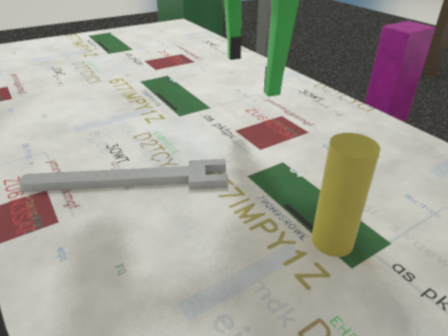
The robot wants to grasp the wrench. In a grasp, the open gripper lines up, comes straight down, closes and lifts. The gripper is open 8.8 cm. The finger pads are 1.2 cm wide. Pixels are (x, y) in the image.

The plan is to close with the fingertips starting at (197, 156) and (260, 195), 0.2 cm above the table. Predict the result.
It swings in the fingers, since they grip too far from its center of mass.
